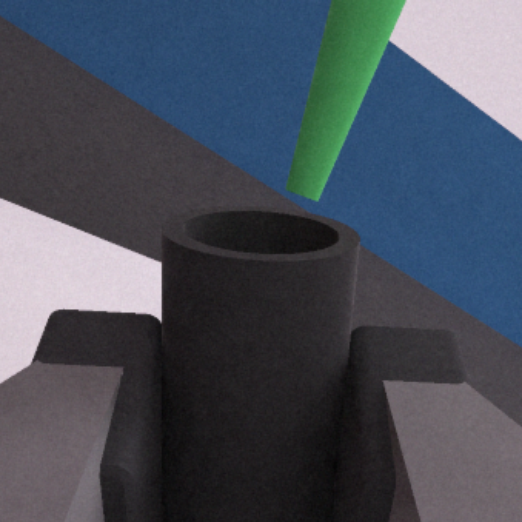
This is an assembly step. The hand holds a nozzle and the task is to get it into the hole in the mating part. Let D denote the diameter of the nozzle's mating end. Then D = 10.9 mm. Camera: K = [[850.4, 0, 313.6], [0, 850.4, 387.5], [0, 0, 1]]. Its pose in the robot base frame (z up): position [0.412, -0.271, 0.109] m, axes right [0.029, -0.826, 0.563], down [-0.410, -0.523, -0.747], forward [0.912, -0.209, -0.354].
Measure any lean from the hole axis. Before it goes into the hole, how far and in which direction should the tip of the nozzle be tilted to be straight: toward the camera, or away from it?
13° away from the camera
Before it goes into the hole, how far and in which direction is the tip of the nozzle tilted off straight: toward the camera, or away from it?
13° toward the camera
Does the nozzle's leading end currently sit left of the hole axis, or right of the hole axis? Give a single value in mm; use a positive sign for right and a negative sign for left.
3
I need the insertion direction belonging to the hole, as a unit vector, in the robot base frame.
[0.02, -0.50, -0.87]
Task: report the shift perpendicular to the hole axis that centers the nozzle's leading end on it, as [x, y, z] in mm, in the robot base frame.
[7.4, 2.6, -1.3]
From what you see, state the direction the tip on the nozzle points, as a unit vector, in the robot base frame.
[-0.21, -0.25, -0.95]
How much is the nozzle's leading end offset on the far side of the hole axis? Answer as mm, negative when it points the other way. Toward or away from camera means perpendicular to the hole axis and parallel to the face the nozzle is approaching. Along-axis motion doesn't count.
-8
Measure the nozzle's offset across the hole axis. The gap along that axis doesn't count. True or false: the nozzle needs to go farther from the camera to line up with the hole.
True
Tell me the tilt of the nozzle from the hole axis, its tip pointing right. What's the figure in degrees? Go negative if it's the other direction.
-15
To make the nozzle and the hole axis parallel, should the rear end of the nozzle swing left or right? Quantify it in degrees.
15° left
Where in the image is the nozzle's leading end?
[301, 195]
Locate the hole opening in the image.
[261, 230]
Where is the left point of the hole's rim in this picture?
[183, 225]
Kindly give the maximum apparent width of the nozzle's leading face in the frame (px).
34
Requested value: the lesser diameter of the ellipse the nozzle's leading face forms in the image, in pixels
0
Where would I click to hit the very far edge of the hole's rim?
[264, 211]
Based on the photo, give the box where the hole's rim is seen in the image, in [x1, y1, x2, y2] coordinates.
[182, 210, 339, 254]
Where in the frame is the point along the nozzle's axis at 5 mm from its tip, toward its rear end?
[328, 117]
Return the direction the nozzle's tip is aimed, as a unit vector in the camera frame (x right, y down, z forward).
[-0.33, 0.92, 0.20]
